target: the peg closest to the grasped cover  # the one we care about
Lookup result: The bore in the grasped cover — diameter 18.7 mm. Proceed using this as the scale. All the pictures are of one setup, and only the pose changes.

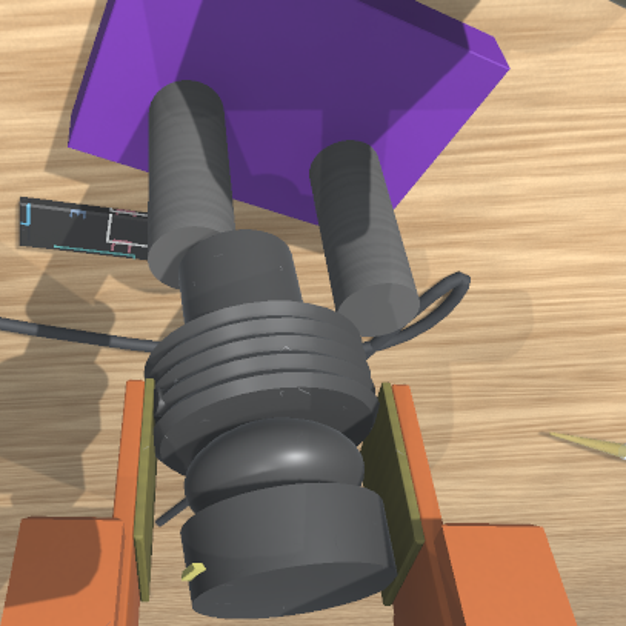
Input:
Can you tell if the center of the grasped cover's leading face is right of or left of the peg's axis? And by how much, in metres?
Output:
right, 0.008 m
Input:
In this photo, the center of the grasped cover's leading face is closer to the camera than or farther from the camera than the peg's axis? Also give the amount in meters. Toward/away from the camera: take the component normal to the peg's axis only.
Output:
farther, 0.001 m
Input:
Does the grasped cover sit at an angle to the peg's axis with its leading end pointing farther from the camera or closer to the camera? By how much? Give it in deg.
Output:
closer, 5°

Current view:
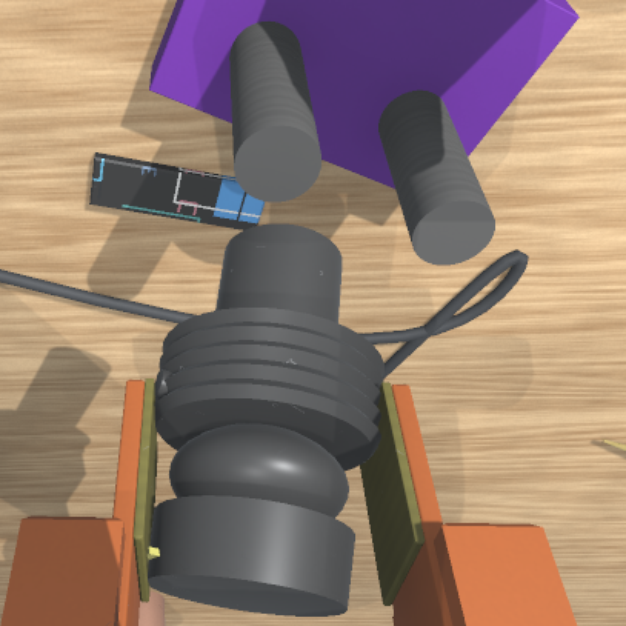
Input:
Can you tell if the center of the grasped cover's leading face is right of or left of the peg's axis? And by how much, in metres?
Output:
left, 0.001 m
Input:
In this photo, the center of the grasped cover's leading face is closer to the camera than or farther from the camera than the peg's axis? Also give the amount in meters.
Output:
farther, 0.007 m
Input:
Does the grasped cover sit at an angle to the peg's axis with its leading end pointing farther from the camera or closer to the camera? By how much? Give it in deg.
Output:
closer, 14°

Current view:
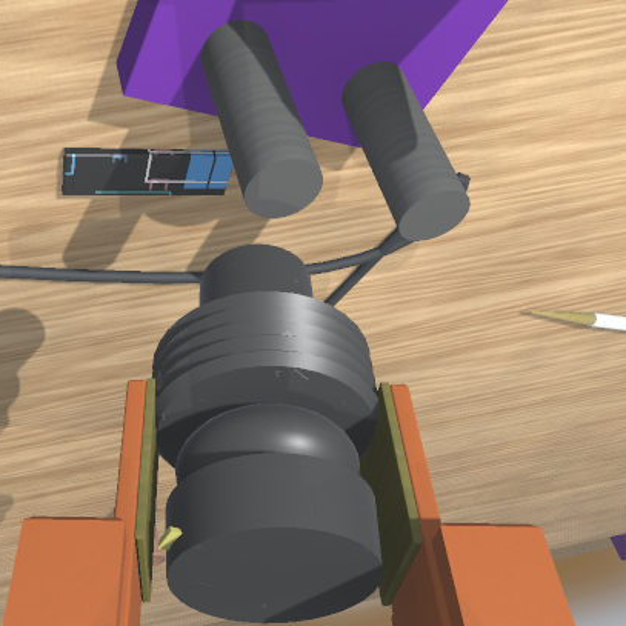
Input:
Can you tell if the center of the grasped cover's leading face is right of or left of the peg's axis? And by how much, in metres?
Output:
left, 0.012 m
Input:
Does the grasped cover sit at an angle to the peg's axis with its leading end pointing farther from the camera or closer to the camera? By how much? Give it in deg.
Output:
farther, 14°

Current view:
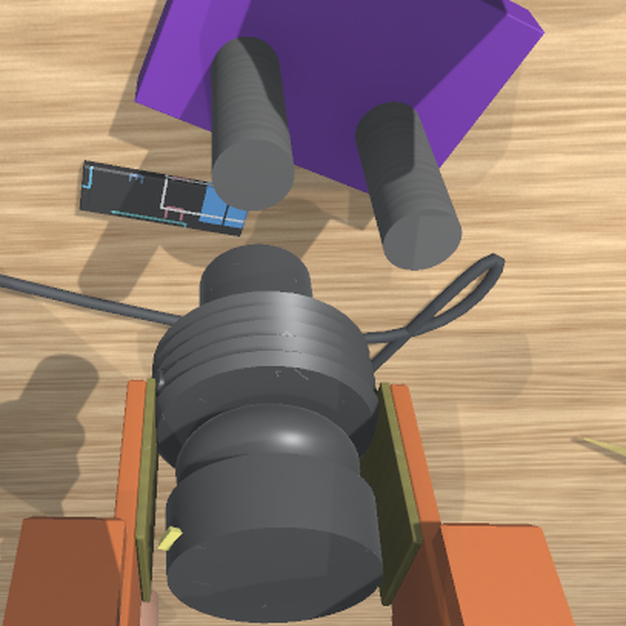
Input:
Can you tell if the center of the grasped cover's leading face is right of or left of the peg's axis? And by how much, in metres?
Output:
left, 0.001 m
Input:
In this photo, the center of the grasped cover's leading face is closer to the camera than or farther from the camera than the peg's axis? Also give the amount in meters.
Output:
farther, 0.010 m
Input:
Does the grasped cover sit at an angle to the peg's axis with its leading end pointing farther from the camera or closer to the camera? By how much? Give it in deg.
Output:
0°
